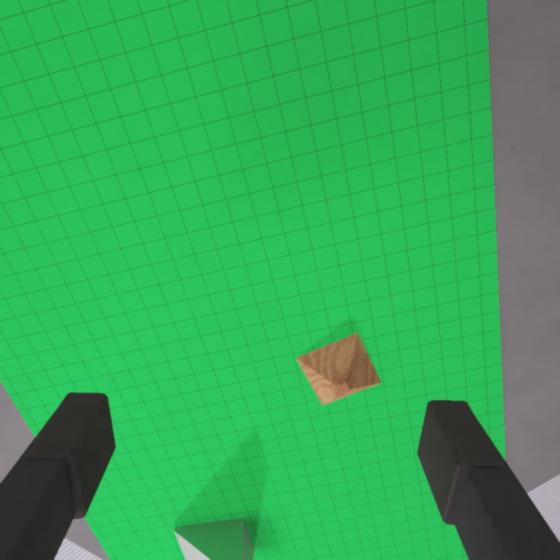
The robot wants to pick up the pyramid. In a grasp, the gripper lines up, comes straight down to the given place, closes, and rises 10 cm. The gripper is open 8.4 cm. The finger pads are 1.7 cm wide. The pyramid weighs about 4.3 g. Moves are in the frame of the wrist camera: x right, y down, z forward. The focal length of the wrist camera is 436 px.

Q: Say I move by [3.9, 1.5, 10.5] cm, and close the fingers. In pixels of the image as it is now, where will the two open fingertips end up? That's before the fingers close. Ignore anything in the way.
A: [268, 385] and [431, 388]

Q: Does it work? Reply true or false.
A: false

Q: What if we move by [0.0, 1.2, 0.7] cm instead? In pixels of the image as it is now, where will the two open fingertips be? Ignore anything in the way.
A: [122, 456] and [413, 462]

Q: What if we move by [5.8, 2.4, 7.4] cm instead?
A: [309, 423] and [498, 426]

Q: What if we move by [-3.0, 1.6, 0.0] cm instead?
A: [2, 482] and [312, 488]

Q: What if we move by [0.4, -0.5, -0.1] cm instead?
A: [127, 402] and [437, 409]
